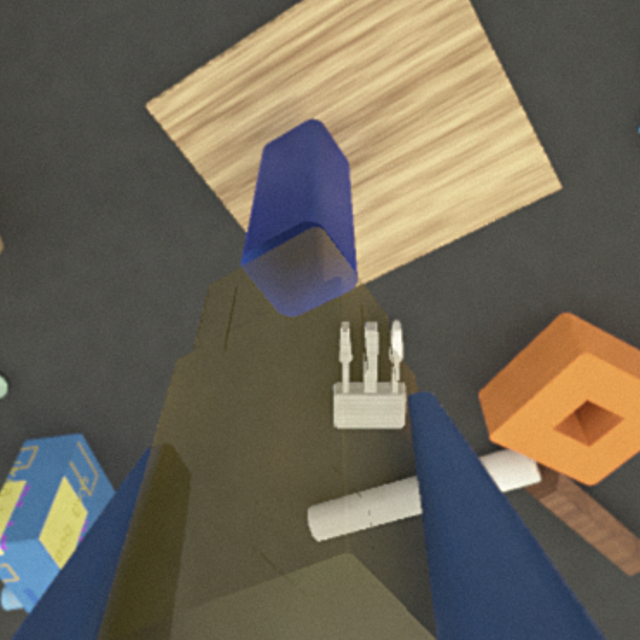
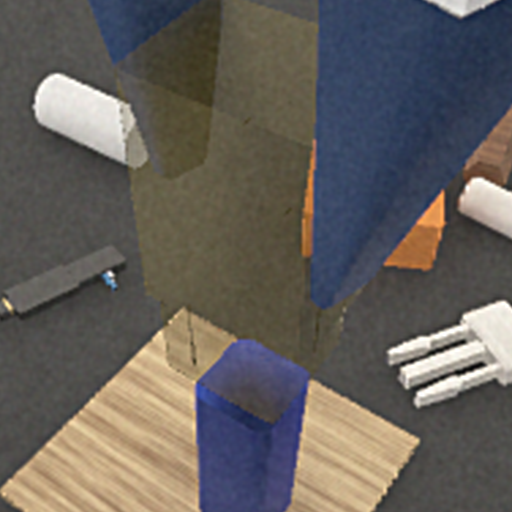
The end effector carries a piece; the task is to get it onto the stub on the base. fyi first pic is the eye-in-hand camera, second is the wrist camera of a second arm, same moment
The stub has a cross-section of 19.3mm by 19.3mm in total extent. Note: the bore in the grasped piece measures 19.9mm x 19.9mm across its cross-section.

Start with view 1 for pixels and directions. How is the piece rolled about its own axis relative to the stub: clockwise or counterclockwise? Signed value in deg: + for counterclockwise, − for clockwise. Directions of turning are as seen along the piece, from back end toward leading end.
+1
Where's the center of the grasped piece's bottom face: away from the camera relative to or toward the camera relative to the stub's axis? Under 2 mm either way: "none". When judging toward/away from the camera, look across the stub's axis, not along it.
none
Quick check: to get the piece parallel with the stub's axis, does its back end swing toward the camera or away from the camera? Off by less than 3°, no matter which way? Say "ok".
ok
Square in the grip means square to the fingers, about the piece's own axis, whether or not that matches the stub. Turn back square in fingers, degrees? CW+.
+15°
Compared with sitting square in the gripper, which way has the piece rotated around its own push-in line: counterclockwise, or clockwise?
It has rotated counterclockwise, by 15 degrees.
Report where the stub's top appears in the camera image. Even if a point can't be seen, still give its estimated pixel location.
x=299, y=271
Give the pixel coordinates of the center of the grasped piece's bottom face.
x=299, y=303
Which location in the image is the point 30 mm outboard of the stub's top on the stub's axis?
x=294, y=377
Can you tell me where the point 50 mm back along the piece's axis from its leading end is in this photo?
x=286, y=546
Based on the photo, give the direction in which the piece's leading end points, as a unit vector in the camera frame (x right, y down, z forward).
[0.04, -0.50, 0.86]
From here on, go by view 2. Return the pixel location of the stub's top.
x=252, y=383
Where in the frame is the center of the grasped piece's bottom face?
x=254, y=351
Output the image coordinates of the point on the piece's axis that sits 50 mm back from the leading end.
x=258, y=140
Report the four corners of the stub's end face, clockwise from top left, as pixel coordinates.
x=241, y=334, x=316, y=375, x=264, y=437, x=187, y=391
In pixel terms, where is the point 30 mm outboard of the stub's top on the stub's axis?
x=257, y=282
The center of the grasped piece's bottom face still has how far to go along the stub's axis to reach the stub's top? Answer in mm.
10.3 mm
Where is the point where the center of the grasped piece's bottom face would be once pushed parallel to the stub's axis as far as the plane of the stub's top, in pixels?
x=252, y=382
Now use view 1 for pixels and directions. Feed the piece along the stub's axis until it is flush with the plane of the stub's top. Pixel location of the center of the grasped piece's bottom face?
x=300, y=271
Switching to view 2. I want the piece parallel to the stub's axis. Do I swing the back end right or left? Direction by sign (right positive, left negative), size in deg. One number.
+1
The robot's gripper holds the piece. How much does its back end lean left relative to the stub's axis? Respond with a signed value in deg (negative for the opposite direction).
+1
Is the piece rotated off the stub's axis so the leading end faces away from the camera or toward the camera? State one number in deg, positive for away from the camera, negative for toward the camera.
+1
